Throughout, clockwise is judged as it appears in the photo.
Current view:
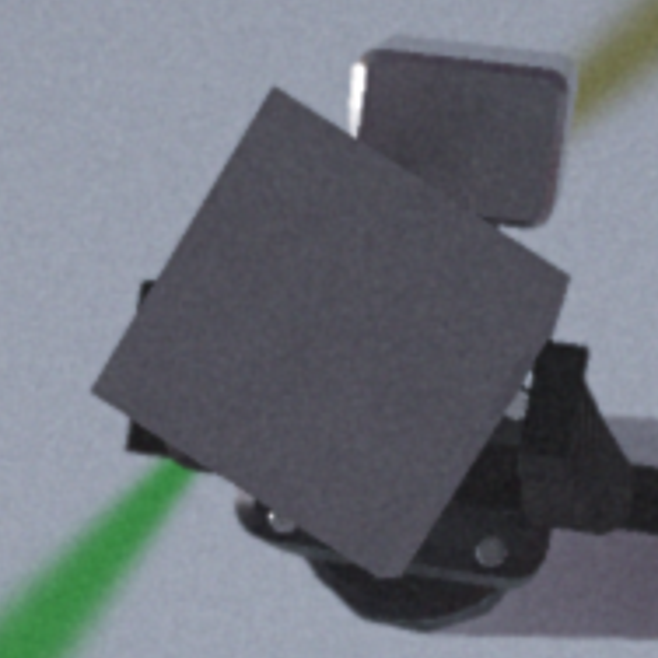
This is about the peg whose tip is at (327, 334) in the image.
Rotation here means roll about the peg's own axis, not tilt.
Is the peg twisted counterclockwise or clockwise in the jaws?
Clockwise

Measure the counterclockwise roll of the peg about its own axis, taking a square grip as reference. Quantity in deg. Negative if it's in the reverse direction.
-23
